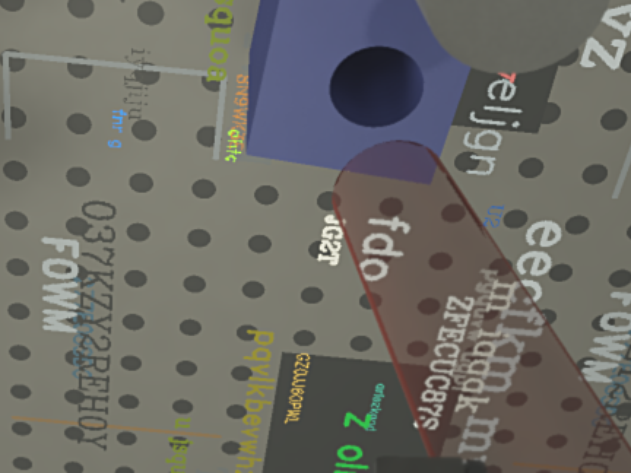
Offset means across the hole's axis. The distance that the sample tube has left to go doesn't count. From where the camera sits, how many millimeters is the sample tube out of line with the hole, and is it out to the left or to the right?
2.6 mm, to the left
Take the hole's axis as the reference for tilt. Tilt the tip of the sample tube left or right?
Right
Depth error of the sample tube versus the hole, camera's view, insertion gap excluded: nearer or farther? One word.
nearer
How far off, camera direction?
2.8 mm too close to the camera.
